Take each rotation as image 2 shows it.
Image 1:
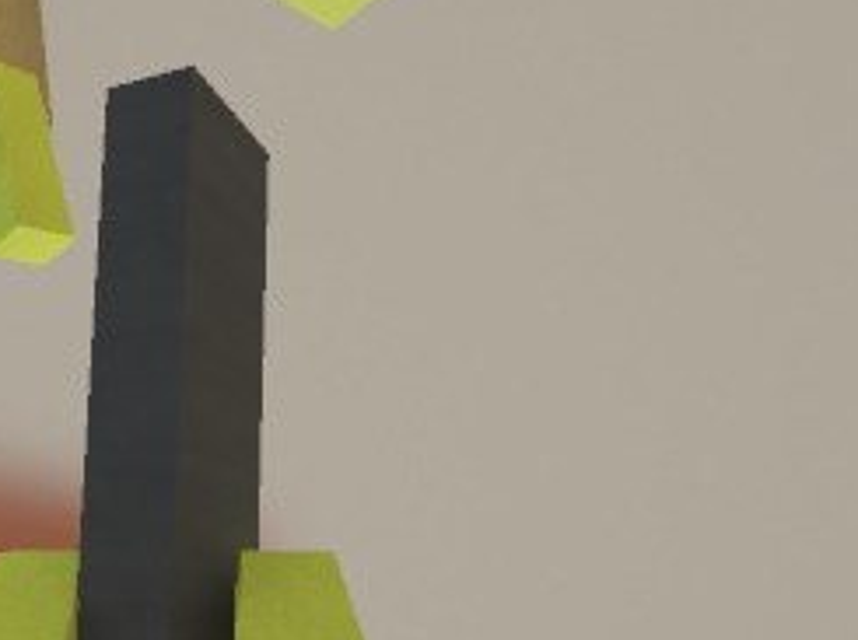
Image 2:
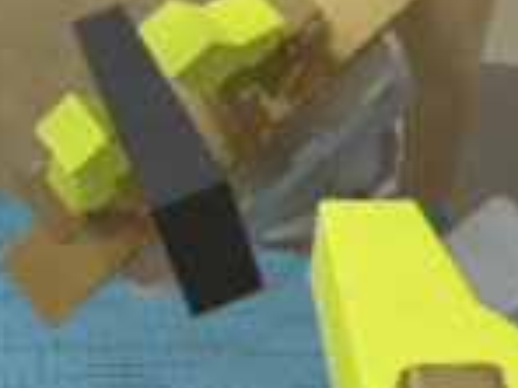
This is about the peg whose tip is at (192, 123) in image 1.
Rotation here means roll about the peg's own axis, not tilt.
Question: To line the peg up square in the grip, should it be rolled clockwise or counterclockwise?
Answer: Counterclockwise
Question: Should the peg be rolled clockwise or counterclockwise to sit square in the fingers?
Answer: Counterclockwise
